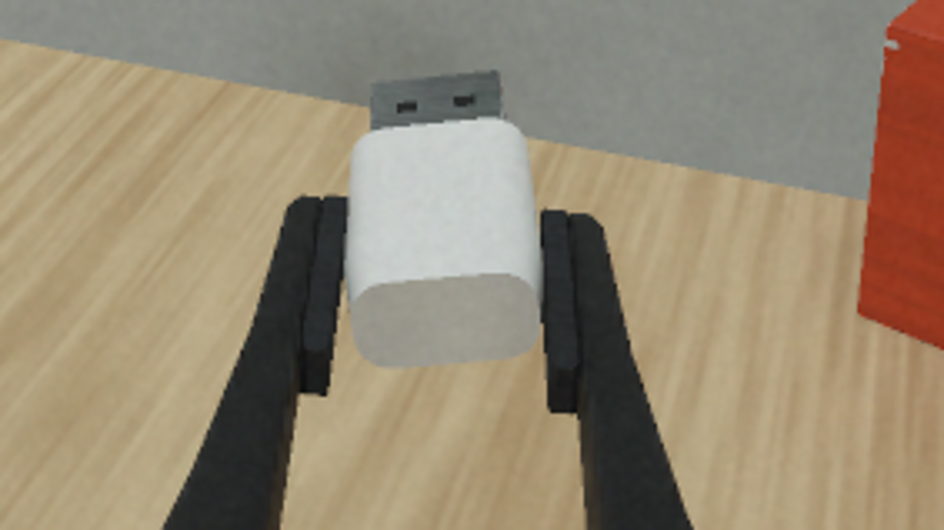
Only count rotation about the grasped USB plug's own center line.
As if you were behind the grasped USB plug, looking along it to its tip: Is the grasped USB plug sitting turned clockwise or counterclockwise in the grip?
Counterclockwise
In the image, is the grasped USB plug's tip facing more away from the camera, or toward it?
Away
